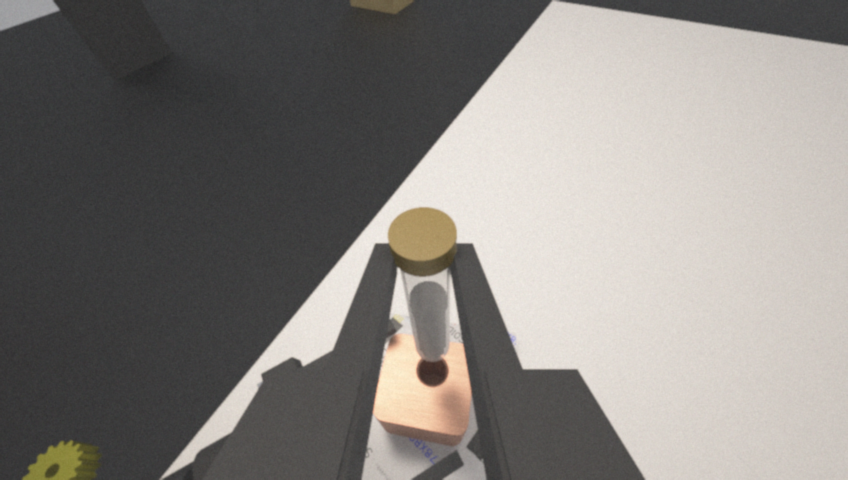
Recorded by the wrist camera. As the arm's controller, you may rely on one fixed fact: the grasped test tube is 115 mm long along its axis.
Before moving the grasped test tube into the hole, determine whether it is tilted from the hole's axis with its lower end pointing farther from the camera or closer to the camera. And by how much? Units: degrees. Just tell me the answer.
Closer, 1°

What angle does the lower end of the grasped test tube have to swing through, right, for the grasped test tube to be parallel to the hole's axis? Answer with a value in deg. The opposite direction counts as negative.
-2

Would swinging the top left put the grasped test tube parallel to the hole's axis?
No

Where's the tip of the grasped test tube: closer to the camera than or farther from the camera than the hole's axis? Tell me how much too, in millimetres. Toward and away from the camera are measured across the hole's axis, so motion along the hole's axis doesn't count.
Closer, 3.3 mm

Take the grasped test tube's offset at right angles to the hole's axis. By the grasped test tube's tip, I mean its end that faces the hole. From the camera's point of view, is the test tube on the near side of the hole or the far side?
The near side.
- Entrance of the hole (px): (432, 370)
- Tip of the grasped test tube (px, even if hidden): (432, 344)
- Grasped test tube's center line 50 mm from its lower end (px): (429, 309)
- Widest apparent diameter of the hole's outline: 29 px
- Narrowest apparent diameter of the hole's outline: 28 px
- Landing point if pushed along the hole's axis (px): (432, 374)
